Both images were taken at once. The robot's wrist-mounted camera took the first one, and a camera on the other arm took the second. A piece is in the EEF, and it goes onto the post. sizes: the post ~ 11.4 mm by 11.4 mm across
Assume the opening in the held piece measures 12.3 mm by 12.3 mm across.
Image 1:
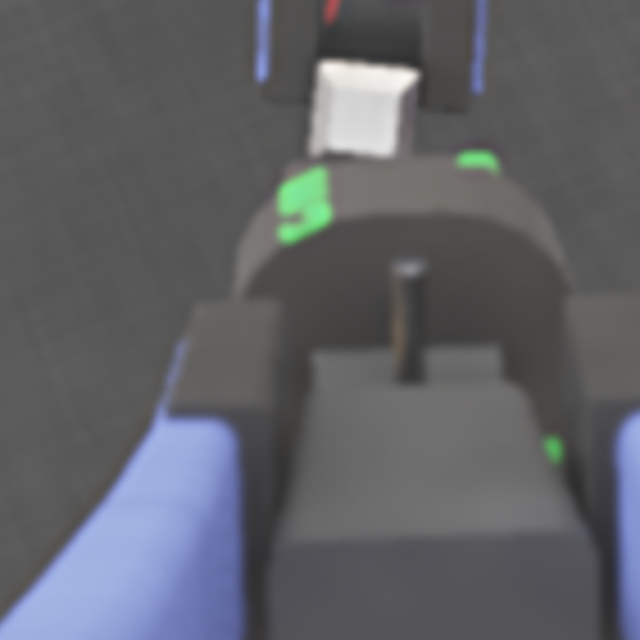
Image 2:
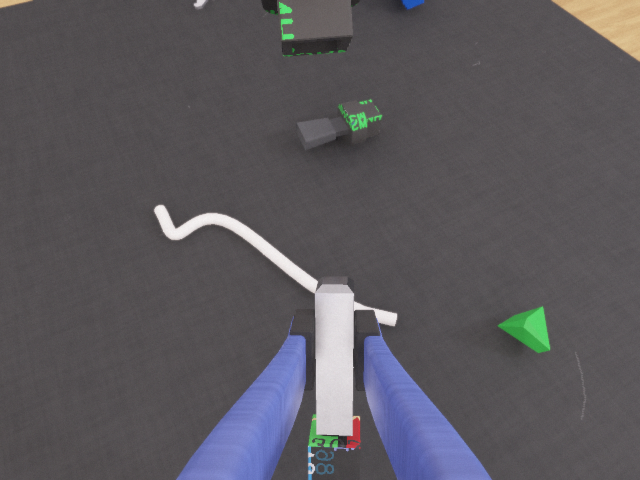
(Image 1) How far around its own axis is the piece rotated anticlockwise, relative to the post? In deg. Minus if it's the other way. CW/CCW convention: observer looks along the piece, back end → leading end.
7.1

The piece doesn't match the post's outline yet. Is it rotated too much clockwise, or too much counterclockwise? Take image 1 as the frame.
It's rotated too much counterclockwise.
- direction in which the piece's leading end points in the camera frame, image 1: [-0.04, -0.26, 0.97]
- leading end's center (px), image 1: (393, 257)
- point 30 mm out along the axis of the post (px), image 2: (335, 181)

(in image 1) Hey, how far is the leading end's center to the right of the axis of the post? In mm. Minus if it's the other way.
5.2

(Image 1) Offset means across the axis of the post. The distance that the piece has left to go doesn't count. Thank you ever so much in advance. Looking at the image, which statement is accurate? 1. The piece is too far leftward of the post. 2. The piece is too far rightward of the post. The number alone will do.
2

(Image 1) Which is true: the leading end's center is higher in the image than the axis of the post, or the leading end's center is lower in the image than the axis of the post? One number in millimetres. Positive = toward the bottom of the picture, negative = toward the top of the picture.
-5.1

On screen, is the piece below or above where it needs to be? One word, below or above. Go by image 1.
above
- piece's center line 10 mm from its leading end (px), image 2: (312, 6)
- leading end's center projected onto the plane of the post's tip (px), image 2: (318, 286)
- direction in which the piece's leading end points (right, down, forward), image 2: [0.08, 0.98, 0.17]

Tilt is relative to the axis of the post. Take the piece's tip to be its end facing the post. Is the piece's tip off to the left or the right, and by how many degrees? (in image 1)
The left, 4.2°

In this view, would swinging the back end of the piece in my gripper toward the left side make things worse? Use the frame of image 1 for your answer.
No
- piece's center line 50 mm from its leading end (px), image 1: (431, 579)
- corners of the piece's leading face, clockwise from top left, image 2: (280, 41), (353, 36), (346, 52), (282, 57)
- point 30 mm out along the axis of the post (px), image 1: (351, 195)

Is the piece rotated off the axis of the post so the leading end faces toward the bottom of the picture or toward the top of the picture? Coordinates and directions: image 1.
up

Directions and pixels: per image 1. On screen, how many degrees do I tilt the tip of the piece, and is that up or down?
4.7°, down
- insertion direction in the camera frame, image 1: [0.03, -0.18, 0.98]
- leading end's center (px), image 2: (316, 47)
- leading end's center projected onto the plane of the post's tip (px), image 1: (409, 76)
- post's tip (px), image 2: (335, 280)
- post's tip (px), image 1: (363, 120)

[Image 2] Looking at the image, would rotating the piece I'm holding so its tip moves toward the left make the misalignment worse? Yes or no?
No

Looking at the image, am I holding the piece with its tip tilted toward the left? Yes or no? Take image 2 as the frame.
No

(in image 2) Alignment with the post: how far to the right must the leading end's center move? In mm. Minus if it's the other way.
5.0

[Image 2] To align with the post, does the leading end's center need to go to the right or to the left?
right
